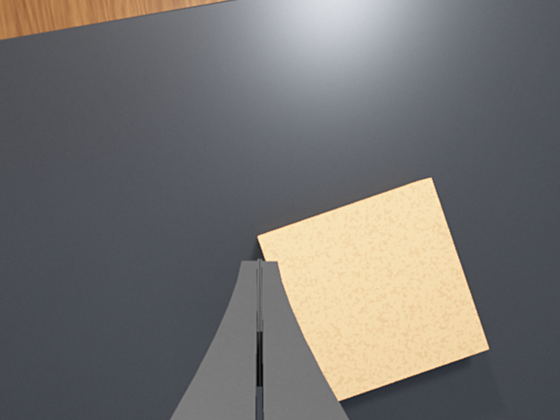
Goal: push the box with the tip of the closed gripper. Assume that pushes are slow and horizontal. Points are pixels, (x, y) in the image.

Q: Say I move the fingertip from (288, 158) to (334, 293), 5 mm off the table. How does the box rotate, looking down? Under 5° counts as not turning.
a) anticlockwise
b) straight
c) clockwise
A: a
